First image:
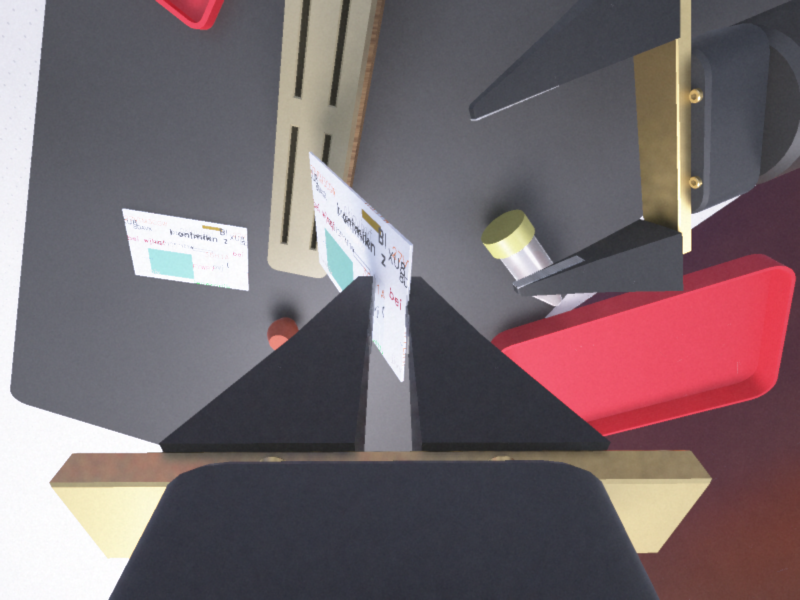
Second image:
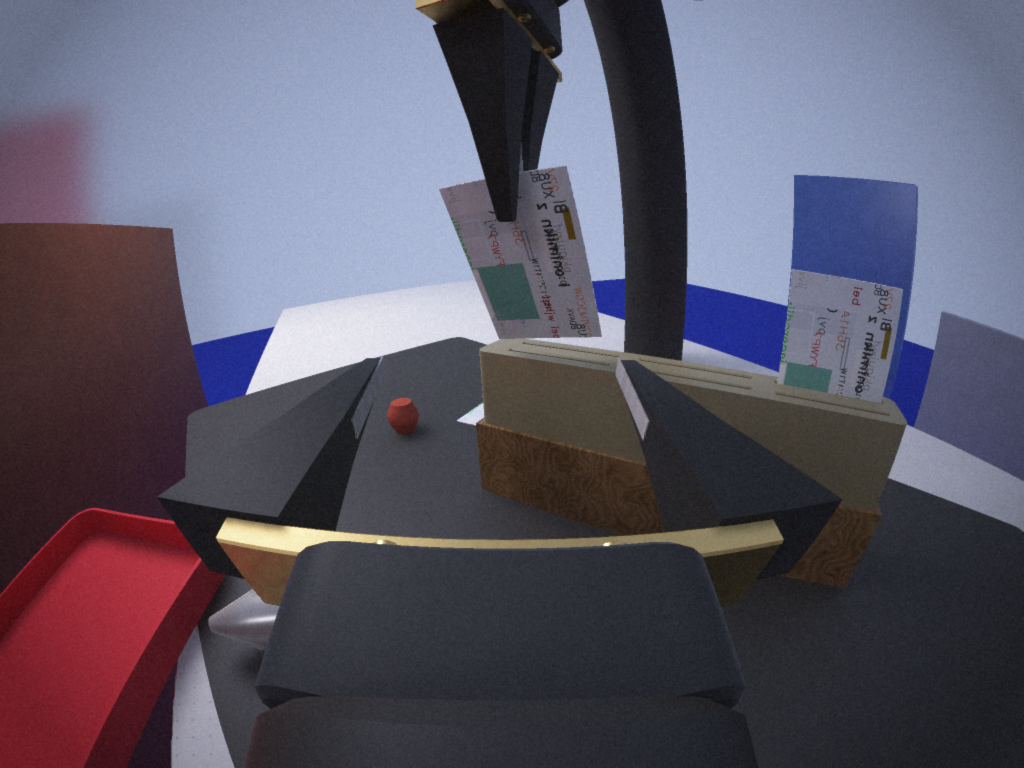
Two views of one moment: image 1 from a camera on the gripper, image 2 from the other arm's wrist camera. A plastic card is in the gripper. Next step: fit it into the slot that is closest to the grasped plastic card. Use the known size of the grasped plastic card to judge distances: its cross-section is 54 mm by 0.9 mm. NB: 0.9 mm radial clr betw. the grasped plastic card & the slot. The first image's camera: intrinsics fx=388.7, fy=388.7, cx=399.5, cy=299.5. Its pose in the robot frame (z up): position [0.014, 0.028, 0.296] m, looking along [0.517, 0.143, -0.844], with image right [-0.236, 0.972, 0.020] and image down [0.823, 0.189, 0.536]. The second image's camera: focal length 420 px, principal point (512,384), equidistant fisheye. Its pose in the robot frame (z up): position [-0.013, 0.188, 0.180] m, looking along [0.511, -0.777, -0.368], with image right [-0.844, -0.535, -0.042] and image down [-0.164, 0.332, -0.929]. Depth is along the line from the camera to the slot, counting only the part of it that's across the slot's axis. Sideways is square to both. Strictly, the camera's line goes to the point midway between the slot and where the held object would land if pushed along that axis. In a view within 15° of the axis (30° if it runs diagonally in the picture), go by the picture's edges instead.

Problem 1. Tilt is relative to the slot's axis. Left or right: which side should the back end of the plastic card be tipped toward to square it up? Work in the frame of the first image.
Left
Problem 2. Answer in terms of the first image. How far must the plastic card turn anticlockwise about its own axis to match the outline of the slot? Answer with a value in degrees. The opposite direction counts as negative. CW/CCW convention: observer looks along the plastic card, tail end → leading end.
-12
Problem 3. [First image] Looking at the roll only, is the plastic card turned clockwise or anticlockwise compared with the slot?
Anticlockwise
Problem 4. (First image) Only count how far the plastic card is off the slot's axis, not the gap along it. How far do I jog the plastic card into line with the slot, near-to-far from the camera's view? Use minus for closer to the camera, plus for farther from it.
-4.1 mm
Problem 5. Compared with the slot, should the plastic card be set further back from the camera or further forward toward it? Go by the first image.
Further forward
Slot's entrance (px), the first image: (319,196)
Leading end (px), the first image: (315,212)
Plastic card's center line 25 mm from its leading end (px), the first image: (335,235)
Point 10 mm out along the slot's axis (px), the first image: (316,203)
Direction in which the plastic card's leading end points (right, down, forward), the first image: [-0.47, -0.55, 0.69]
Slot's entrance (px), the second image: (556,356)
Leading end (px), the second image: (548,337)
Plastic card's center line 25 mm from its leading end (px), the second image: (536,297)
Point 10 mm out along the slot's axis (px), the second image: (556,337)
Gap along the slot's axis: 9.3 mm
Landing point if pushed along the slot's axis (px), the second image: (549,355)
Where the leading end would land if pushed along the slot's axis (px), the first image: (318,205)
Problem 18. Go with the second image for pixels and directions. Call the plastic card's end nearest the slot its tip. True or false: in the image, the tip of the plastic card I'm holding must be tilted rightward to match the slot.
False
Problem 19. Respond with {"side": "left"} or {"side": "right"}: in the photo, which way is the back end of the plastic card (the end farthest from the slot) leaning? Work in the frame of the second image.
{"side": "left"}
